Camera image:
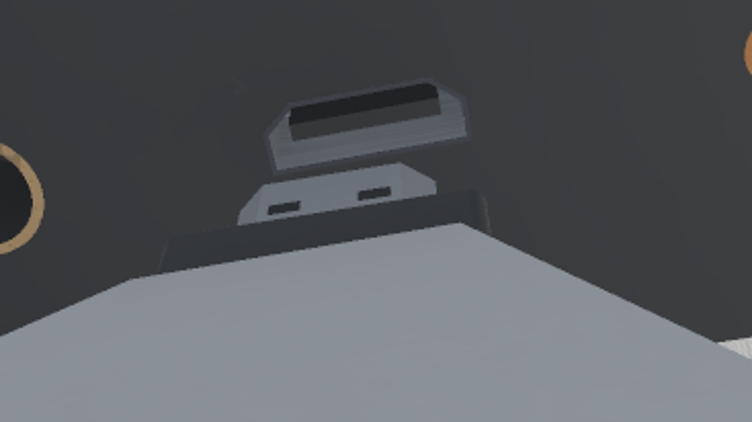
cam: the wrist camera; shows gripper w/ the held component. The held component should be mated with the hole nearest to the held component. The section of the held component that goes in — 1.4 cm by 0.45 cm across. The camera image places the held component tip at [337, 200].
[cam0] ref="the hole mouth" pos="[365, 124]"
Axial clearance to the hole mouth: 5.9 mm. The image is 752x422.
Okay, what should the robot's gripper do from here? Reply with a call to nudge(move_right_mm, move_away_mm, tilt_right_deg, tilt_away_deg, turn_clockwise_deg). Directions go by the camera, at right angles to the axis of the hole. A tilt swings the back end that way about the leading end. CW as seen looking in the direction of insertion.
nudge(2.2, -3.0, 2, 2, 0)

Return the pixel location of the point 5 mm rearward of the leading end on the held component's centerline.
[334, 235]

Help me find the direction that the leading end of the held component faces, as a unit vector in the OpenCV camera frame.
[0.05, -0.54, 0.84]
